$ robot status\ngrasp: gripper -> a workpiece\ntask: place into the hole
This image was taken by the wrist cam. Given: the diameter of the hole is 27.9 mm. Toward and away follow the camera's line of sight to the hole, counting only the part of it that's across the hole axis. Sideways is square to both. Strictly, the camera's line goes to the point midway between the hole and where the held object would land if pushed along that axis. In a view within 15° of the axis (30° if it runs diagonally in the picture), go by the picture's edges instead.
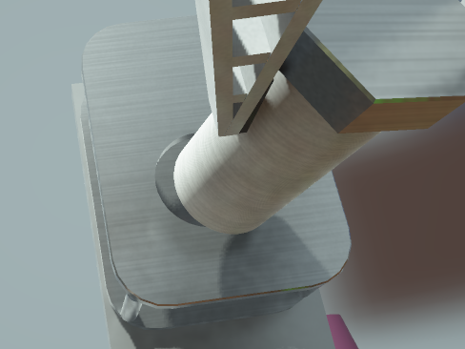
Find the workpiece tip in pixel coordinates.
(224, 183)

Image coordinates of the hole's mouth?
(205, 178)

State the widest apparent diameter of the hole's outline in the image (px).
103 px

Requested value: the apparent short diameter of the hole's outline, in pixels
92 px

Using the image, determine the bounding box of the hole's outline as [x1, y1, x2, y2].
[155, 132, 256, 226]

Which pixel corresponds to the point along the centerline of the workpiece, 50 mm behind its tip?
(329, 79)

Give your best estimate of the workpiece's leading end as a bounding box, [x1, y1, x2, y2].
[174, 135, 274, 234]

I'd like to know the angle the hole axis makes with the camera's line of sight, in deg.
24°

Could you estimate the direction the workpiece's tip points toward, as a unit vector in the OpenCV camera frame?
[-0.22, 0.42, 0.88]

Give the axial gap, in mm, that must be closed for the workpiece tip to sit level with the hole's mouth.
12 mm

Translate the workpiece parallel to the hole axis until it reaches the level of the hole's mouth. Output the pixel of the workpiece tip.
(216, 199)

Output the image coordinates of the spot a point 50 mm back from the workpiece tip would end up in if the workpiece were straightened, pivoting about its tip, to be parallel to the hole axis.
(277, 85)

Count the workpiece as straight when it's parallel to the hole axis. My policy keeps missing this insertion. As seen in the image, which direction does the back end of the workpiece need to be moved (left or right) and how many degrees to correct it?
Left, 9 degrees

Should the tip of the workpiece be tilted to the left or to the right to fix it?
The tip should be tilted to the right.

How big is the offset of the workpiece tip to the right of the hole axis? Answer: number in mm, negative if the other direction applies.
5

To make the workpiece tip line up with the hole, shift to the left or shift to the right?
Left

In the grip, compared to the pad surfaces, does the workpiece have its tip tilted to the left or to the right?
Left

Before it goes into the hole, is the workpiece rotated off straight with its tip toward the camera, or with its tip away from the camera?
It's rotated with its tip toward the camera.

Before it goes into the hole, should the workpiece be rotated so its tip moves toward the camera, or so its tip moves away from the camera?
It should be rotated so its tip moves away from the camera.

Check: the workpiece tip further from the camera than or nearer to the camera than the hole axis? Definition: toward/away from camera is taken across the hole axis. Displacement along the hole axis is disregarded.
Nearer
